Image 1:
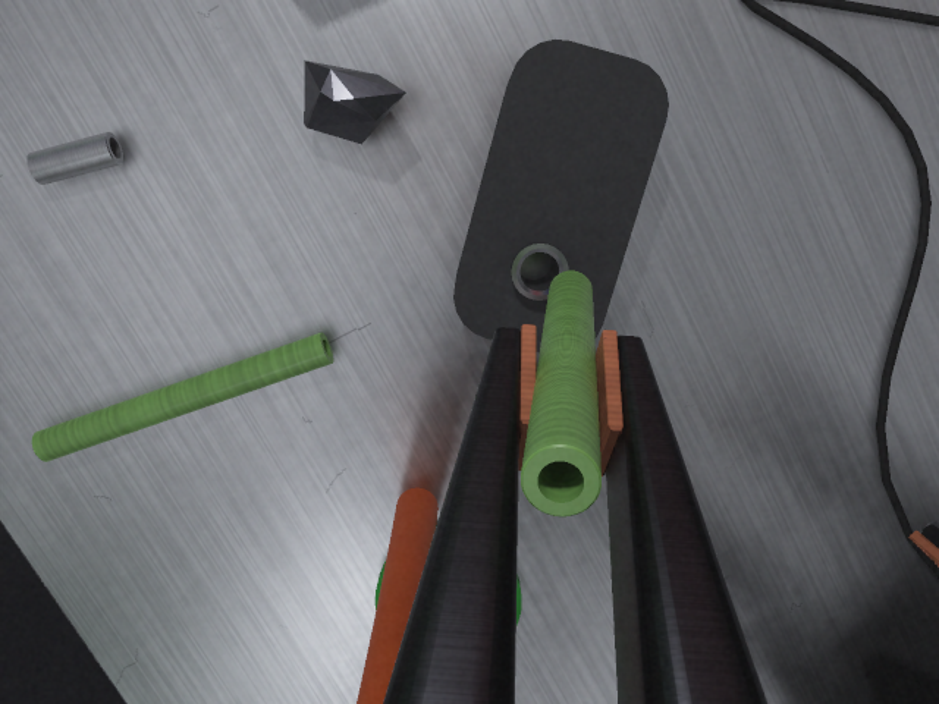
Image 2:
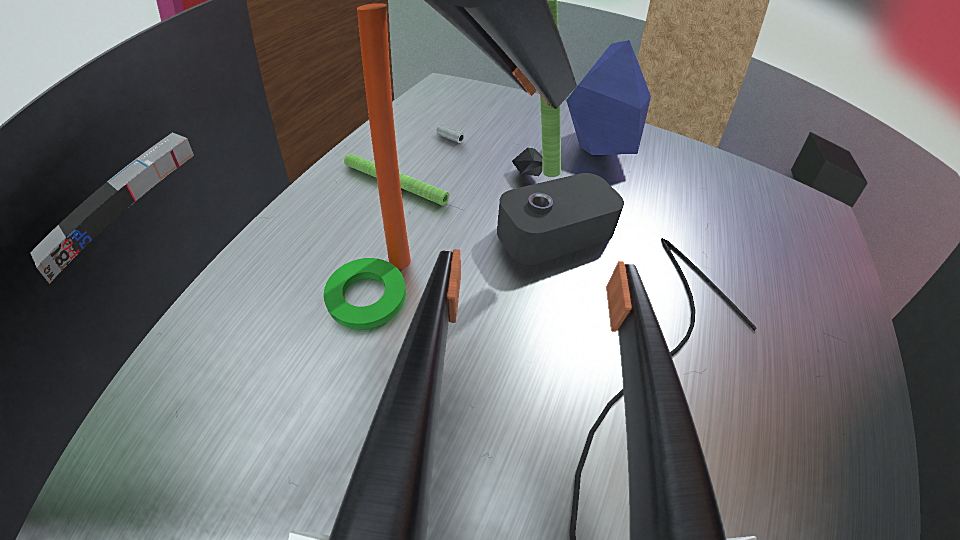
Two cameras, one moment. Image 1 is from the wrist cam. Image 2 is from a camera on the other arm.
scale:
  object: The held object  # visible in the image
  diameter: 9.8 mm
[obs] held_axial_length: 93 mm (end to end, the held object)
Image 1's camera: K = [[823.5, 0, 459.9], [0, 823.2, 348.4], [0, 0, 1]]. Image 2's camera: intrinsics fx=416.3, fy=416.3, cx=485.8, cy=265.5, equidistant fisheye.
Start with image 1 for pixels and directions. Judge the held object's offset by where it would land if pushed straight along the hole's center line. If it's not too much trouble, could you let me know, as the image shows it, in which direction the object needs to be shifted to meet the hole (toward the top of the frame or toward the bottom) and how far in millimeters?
Toward the top of the frame, 1.4 mm
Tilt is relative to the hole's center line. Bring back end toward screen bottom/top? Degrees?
Toward screen top, 6°
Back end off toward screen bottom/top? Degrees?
Toward screen bottom, 6°
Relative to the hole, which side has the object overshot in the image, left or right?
Right
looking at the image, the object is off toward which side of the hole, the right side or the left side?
the right side
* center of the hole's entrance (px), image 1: (540, 272)
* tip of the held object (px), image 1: (570, 291)
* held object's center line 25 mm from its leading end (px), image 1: (569, 322)
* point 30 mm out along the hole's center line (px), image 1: (550, 289)
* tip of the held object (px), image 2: (551, 172)
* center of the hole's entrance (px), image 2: (540, 200)
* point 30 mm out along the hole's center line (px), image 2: (548, 157)
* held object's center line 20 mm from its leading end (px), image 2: (551, 140)
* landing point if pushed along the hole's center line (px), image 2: (545, 205)
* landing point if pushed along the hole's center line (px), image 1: (560, 277)
